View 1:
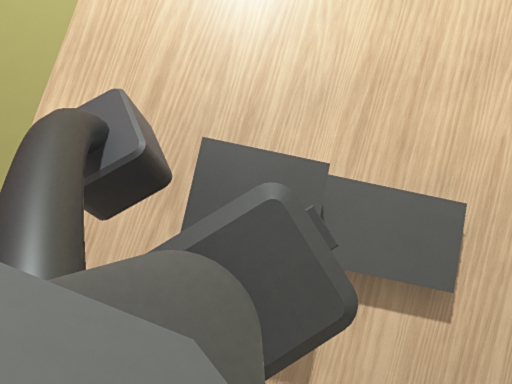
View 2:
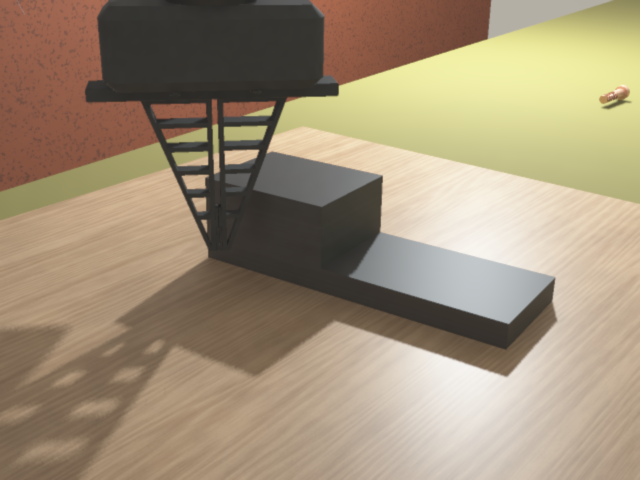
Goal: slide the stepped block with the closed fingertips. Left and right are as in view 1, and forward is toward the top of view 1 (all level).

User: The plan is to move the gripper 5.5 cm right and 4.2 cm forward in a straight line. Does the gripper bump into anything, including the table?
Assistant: Yes
